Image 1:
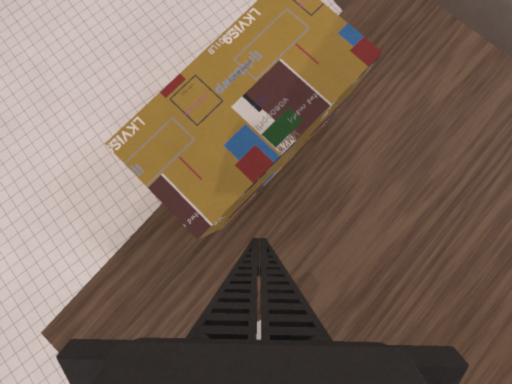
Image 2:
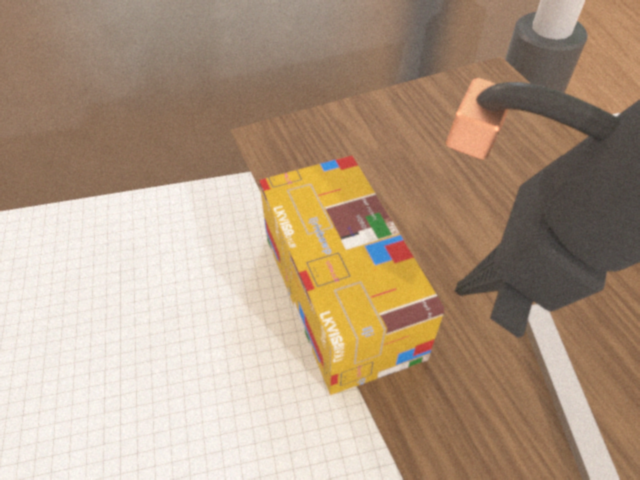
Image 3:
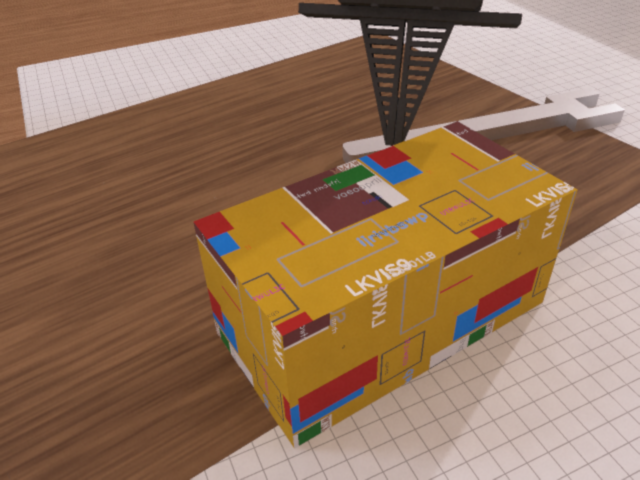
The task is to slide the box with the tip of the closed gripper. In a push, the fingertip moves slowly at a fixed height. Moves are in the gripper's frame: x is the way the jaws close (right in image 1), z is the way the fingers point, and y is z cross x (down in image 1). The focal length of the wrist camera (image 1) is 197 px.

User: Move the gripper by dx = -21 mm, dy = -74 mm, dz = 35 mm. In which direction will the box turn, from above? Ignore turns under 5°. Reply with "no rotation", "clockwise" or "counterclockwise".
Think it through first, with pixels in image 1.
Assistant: The push goes from (259, 242) to (231, 128).
In image 1, it goes mostly up.
The center of mass is at (248, 124). Projected to the push's height, it's at (247, 115).
The push's line passes left of the center of mass.
Pushing up, left of the center of mass, turns it clockwise.
Answer: clockwise

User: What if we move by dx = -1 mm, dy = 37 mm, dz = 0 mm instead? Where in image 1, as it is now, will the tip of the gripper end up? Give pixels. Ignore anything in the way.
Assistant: (258, 283)

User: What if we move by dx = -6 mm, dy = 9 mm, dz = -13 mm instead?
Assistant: (250, 266)

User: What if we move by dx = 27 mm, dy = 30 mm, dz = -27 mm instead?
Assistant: (303, 308)

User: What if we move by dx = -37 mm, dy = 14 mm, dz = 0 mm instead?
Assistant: (207, 258)

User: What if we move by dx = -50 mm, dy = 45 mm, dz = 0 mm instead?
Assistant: (194, 291)

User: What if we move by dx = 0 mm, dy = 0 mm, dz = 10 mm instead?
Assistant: (259, 234)

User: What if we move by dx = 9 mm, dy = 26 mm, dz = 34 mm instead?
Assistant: (269, 245)

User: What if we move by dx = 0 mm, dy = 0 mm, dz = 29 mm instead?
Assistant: (259, 221)
